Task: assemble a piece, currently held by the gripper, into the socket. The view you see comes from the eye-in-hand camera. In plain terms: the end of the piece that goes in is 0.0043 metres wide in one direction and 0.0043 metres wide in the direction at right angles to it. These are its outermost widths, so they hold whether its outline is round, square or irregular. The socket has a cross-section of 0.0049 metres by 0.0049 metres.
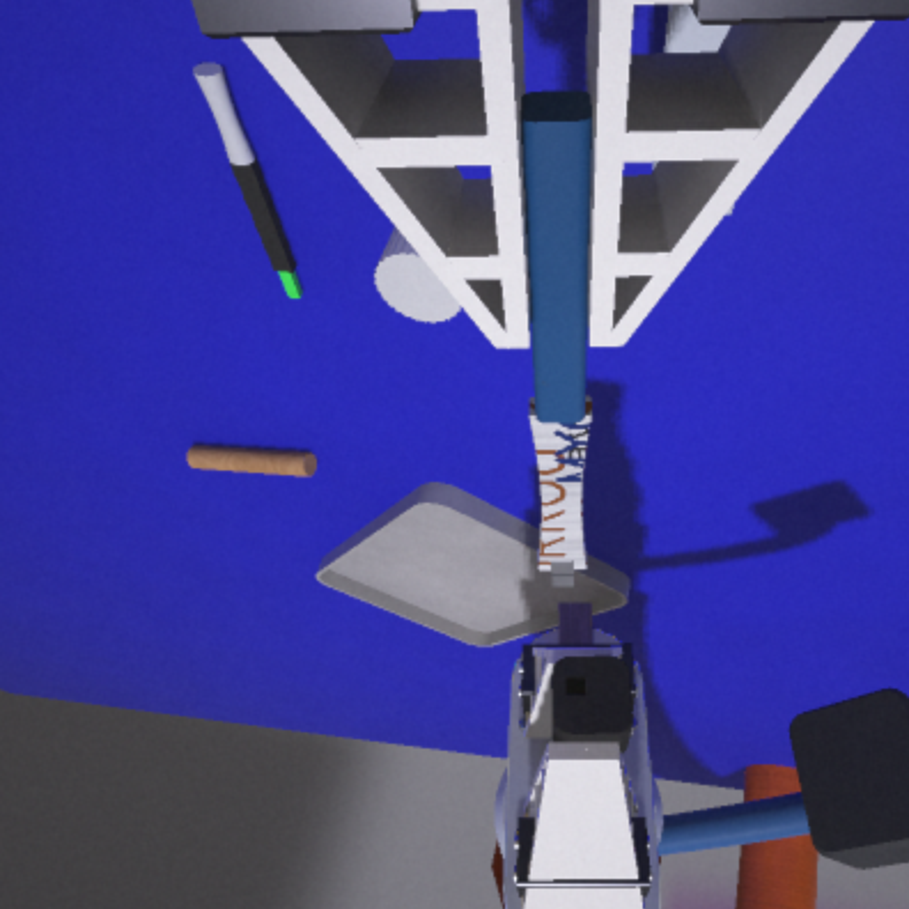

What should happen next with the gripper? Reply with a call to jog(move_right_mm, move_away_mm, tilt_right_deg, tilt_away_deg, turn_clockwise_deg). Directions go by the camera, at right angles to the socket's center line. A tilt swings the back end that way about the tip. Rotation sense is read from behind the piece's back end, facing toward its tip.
jog(3.0, -3.1, 0, 0, 0)
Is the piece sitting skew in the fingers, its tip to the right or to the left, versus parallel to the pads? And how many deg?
0.0 degrees
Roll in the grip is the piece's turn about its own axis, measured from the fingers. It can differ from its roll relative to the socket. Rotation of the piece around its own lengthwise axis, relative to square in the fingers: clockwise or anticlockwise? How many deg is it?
Hard to tell from this view: probably between 24.0 degrees clockwise and 9.0 degrees anticlockwise. I'd look again from closer, or from another side.
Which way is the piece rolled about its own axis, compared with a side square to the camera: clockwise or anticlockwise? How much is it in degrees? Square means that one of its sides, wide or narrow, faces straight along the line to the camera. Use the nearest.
Hard to tell from this view: somewhere between 6.0 degrees clockwise and 28.0 degrees anticlockwise. I'd look again from closer, or from another side.
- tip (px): [562, 578]
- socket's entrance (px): [575, 685]
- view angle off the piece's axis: 32.2 degrees
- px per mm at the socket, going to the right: 4.0
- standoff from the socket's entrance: 45.1 mm
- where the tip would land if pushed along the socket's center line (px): [563, 673]
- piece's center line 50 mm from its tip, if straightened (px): [560, 399]
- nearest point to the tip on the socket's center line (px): [577, 591]
